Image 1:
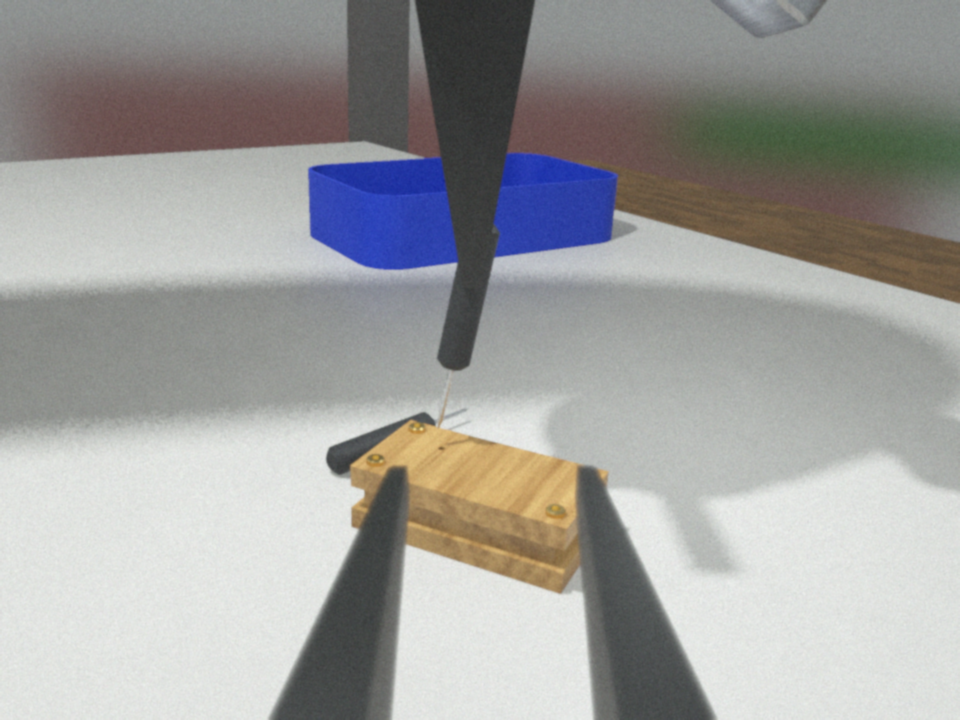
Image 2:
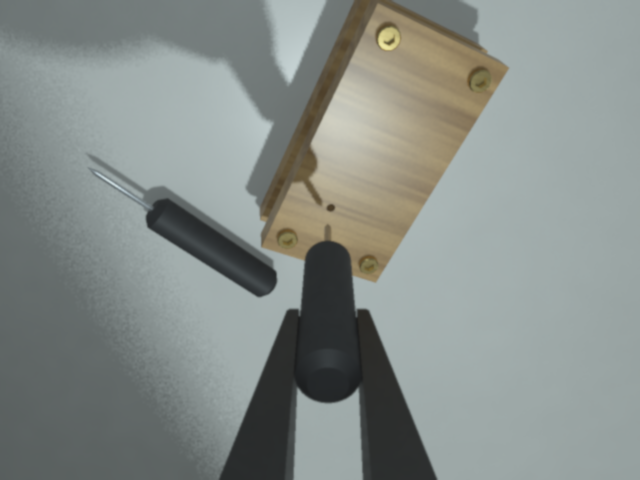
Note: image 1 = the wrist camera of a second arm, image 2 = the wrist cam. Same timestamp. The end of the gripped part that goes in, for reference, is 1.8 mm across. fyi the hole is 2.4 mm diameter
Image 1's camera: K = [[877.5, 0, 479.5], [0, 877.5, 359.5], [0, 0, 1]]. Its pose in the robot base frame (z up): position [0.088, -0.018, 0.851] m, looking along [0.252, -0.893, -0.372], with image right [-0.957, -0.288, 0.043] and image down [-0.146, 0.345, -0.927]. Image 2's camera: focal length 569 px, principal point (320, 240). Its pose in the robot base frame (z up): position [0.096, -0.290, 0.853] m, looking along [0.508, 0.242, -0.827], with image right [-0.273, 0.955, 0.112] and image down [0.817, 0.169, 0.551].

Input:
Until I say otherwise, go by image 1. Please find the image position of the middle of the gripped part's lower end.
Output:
(438, 429)
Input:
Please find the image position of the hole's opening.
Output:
(441, 448)
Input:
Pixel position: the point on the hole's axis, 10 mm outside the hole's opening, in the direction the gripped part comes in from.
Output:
(442, 419)
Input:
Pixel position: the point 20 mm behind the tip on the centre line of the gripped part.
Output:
(451, 369)
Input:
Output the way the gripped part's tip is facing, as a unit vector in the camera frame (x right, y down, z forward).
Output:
[-0.22, 0.94, 0.25]
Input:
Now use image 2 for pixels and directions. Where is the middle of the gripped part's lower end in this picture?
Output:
(327, 224)
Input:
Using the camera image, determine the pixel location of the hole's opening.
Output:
(330, 207)
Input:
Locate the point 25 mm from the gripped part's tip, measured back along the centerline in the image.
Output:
(327, 266)
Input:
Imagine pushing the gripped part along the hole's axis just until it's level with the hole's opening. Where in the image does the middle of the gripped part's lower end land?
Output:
(325, 212)
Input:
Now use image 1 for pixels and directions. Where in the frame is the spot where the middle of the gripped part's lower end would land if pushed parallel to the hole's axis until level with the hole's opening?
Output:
(437, 446)
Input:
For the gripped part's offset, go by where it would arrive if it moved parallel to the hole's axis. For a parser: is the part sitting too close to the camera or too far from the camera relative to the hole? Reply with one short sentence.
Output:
It is too far from the camera.
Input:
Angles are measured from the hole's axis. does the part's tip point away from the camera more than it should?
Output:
no
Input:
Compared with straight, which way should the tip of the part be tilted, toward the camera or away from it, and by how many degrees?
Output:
Away from the camera, 6.7°
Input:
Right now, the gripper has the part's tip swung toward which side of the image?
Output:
Left
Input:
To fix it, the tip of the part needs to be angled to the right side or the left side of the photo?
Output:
It needs to be angled to the right side.
